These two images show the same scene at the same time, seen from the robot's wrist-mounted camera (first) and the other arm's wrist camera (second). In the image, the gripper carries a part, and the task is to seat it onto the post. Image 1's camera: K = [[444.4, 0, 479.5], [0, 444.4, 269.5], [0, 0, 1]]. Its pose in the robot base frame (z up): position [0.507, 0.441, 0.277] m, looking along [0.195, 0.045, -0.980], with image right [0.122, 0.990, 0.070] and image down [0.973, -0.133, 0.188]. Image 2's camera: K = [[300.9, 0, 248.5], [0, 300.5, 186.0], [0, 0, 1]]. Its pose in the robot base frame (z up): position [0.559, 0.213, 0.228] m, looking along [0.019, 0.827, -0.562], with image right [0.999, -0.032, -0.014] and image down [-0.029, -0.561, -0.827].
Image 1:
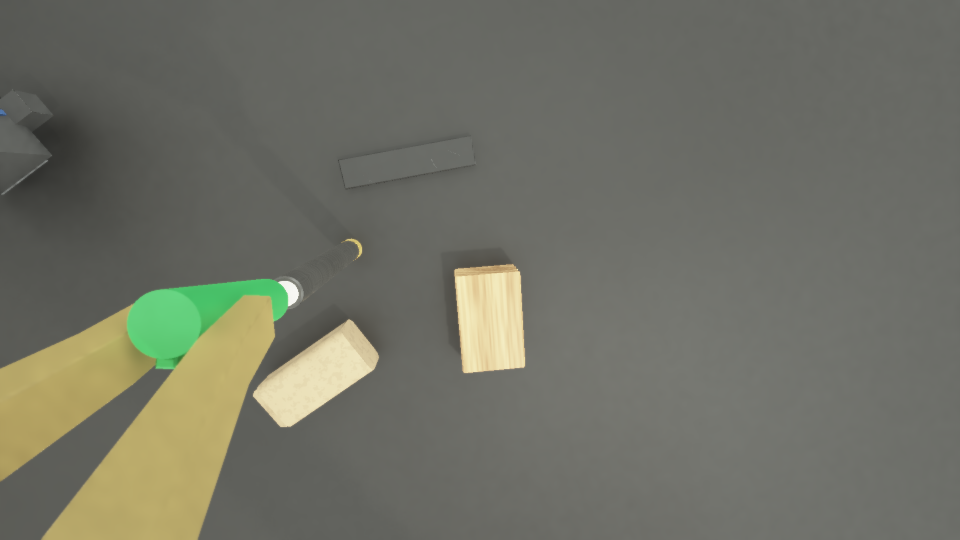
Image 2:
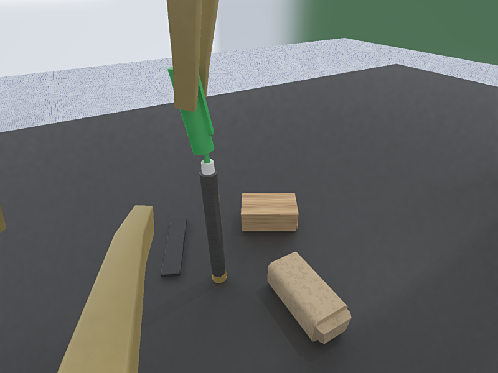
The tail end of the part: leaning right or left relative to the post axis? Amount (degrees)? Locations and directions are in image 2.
Left, 9.0 degrees
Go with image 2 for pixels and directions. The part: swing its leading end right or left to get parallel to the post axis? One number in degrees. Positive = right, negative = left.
-9.0
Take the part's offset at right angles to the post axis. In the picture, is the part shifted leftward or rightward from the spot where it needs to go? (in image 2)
It's shifted leftward.
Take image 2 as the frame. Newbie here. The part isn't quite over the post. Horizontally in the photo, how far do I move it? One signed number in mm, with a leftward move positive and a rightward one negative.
-1 mm
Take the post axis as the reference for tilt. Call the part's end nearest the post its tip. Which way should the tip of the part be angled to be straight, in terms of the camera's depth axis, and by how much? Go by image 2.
Away from the camera, 3.8°
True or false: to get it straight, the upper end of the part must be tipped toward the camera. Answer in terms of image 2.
True
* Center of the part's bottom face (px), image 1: (266,300)
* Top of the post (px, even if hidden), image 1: (271,302)
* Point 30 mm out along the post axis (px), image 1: (223,334)
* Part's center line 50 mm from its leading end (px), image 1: (166,323)
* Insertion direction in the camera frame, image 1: [-0.07, -0.19, 0.98]
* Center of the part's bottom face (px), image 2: (203,150)
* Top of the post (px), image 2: (206,155)
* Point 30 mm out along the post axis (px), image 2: (201,108)
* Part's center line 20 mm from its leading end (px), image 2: (195,120)
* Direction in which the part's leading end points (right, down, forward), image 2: [0.18, 0.83, 0.52]
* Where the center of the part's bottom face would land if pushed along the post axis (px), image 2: (204,155)
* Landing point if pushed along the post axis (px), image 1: (270,298)
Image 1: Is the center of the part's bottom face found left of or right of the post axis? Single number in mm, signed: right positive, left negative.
0
